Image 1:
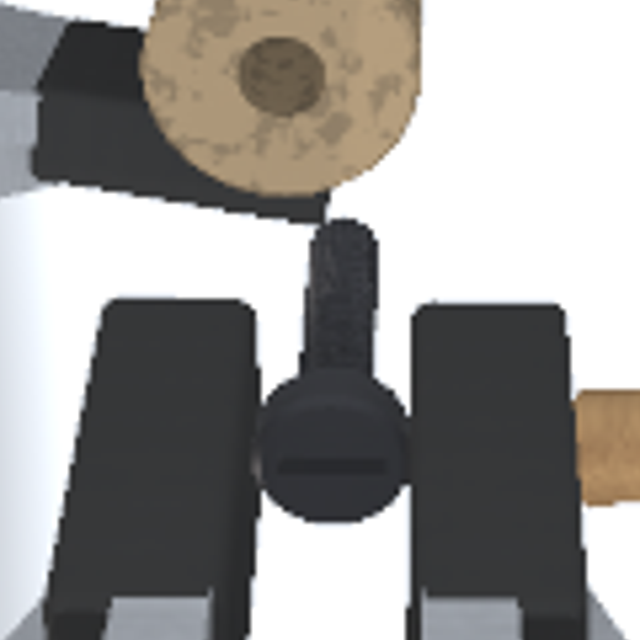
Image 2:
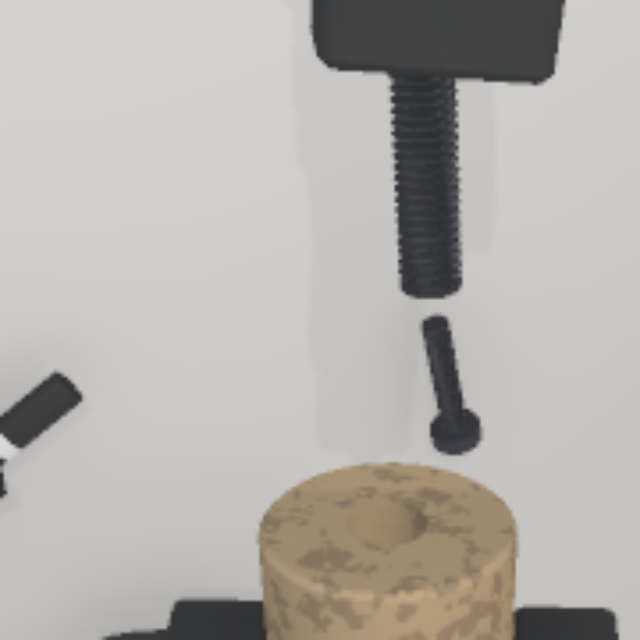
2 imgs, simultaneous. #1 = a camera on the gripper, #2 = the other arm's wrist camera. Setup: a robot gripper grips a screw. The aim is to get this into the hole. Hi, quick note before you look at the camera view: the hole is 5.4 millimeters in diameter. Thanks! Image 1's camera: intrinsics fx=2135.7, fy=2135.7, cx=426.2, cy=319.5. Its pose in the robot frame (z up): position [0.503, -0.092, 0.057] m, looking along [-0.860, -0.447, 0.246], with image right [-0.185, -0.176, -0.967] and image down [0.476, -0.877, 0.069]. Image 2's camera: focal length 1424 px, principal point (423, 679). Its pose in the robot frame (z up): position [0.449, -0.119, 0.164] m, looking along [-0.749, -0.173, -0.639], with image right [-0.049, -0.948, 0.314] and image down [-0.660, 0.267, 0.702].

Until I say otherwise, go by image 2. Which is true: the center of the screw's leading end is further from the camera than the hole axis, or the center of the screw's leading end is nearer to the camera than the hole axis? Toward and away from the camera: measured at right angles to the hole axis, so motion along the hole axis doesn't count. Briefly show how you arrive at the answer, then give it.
Image 2: leading end at (430, 287), hole at (387, 523)
Image 1: leading end at (343, 246), hole at (281, 77)
Let g be the gap along the axis, d the offset away from image 2's camera, and s the offset to the right in image 2
s ≈ 2.9 mm
In image 2 it looks 14.5 mm out along the axis: 0.85 g + 0.52 d - 0.01 s = 14.5
In image 1 it looks 4.7 mm across the axis (right is positive): 1.0 d + 0.04 s = 4.7
Solving: g = 14.3 mm, d = 4.6 mm
So: Further
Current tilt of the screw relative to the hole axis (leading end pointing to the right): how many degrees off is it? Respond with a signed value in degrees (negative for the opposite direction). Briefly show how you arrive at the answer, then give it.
Leading end at (430, 287)
10 mm back along its center line: (424, 122)
If it were straight, that would be at (431, 122)
The difference has a component of 6.4 px to the left
At about 17.25 px/mm, that's 6.4 / 17.25 = 0.4 mm
Its tail end leans asin(0.4 / 10) = 2° that way, so its leading end points to the right
So: +2
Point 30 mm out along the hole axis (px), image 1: (245, 352)
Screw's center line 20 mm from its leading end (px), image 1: (332, 448)
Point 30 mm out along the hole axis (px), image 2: (377, 37)
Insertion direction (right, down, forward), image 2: [0.00, 0.79, 0.61]
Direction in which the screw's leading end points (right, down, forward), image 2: [0.04, 0.79, 0.61]
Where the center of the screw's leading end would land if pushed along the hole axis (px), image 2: (430, 488)
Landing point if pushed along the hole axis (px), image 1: (352, 126)
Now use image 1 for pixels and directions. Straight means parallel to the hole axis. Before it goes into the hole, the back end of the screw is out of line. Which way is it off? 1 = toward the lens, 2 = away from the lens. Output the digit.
1
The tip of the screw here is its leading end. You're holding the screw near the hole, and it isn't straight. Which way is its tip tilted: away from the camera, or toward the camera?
away
